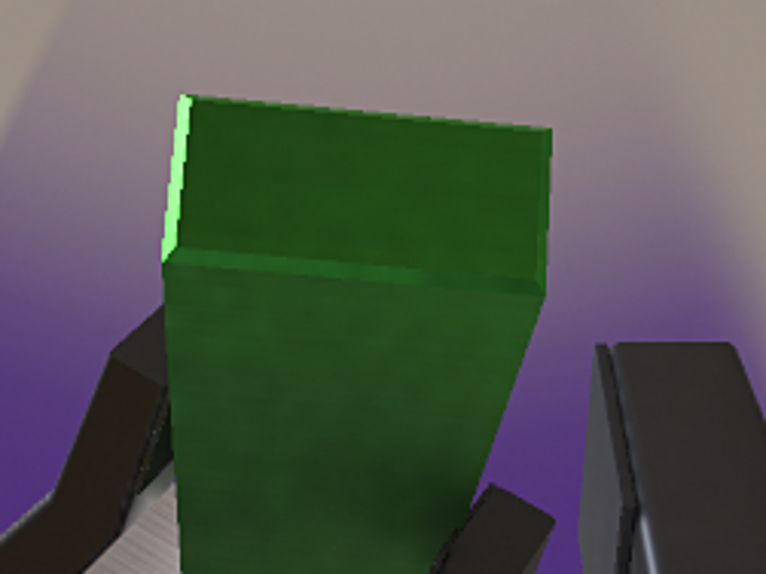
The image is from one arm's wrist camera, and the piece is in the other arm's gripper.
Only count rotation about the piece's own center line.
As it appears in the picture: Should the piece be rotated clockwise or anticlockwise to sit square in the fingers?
clockwise

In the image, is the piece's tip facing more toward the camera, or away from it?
toward

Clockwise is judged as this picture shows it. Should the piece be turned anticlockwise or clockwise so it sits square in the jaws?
clockwise

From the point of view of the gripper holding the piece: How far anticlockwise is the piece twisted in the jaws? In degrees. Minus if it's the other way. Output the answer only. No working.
-27.3
